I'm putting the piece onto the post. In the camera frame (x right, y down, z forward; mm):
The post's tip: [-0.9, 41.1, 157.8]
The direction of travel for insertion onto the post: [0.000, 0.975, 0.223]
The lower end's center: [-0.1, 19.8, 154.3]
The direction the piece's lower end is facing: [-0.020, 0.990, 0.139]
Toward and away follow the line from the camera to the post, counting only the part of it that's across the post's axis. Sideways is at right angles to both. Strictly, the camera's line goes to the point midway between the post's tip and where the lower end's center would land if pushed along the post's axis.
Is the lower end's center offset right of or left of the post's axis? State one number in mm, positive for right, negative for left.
0.8
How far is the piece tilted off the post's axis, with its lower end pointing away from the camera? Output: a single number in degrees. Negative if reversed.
-5
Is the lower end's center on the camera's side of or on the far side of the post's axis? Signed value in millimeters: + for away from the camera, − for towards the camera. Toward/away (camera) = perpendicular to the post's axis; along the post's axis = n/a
1.3
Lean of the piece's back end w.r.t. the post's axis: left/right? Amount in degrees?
Right, 1°
